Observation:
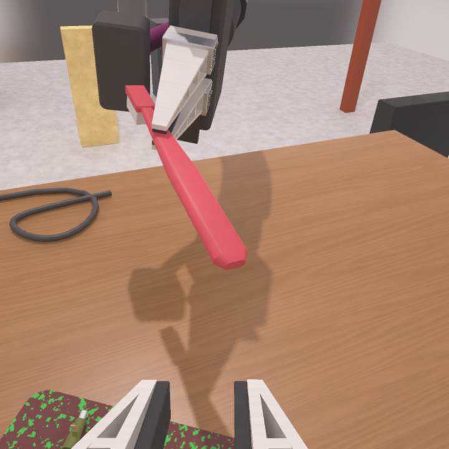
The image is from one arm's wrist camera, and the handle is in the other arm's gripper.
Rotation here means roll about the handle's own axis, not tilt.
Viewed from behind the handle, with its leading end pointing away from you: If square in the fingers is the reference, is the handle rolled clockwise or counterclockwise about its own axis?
counterclockwise
